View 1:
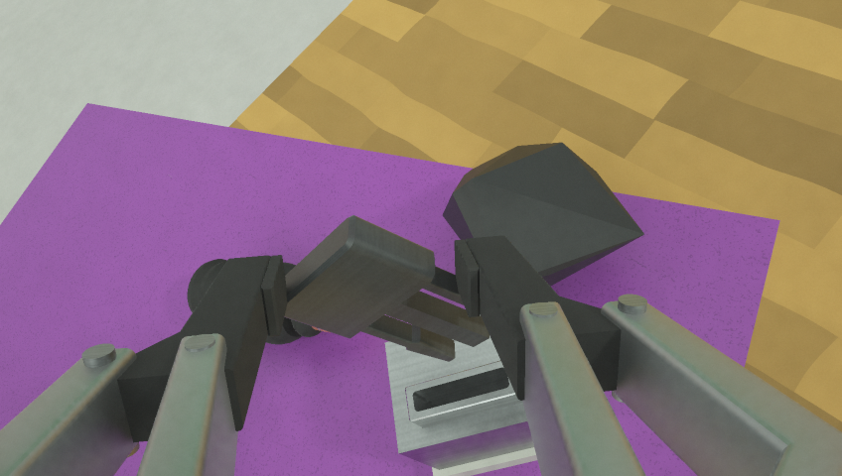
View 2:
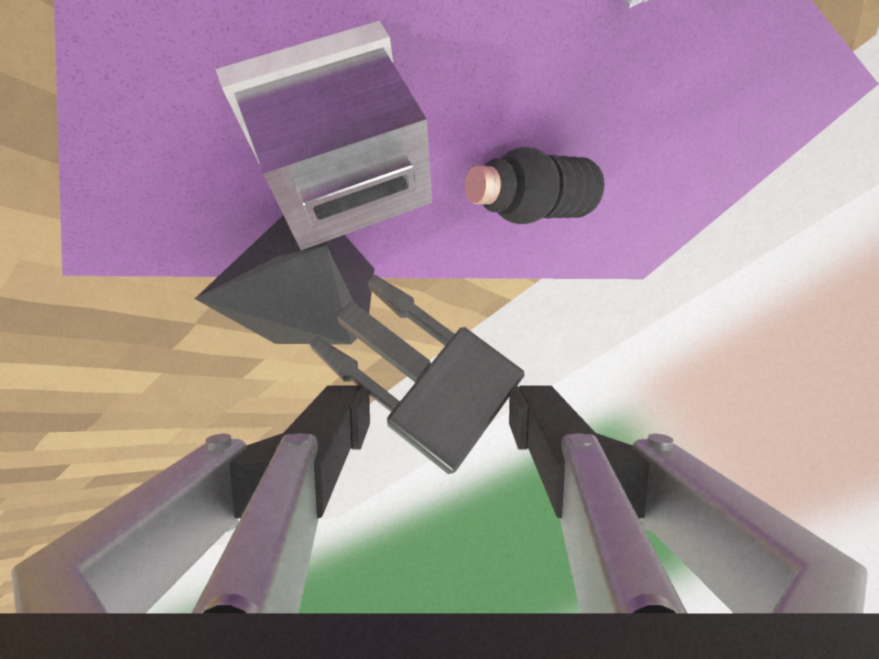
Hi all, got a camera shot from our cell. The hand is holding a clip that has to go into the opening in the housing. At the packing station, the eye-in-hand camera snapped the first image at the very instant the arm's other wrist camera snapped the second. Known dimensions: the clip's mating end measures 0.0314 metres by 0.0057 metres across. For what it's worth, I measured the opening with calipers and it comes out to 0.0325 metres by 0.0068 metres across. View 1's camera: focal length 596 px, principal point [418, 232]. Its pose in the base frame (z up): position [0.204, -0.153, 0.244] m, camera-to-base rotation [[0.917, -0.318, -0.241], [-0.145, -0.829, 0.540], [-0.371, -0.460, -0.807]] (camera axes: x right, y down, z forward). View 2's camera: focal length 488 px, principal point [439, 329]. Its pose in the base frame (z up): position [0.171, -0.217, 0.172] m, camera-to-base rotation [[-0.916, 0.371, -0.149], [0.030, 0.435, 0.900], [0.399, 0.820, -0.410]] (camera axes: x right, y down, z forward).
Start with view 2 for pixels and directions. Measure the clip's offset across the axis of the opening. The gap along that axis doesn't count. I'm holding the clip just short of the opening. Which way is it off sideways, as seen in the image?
Left.
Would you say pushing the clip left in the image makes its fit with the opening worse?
Yes
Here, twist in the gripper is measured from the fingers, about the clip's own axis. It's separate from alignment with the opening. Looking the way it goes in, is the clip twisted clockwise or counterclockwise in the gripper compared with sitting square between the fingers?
It's twisted clockwise in the gripper.
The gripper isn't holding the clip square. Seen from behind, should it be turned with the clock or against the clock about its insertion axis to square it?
It should be turned against the clock.
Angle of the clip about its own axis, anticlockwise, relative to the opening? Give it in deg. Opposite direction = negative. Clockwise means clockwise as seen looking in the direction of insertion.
-3
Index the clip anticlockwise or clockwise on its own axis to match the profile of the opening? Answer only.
anticlockwise
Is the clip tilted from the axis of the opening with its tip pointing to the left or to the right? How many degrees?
28° left
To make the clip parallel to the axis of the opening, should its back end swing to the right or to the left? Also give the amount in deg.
28° left
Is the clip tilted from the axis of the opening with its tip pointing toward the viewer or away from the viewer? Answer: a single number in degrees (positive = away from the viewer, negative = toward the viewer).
-12
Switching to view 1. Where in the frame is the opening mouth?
[459, 389]
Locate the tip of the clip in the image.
[481, 333]
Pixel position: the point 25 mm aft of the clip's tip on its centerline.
[406, 304]
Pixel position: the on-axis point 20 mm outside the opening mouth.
[438, 372]
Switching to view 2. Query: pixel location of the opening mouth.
[362, 197]
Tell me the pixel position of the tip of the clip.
[344, 311]
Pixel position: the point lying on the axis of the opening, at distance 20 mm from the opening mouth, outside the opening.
[384, 243]
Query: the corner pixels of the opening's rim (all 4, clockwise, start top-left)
[312, 207], [407, 173], [409, 188], [317, 220]
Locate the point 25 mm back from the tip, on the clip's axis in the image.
[411, 363]
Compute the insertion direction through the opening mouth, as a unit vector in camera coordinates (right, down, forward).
[-0.40, -0.82, 0.41]
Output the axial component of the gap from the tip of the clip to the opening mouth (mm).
37.1
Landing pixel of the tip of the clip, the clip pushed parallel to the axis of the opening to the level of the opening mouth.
[307, 218]
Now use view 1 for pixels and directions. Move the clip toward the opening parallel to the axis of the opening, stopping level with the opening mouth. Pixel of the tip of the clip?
[515, 371]
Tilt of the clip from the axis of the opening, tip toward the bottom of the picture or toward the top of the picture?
down
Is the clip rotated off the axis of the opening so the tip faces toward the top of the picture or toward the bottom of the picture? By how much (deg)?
4° down
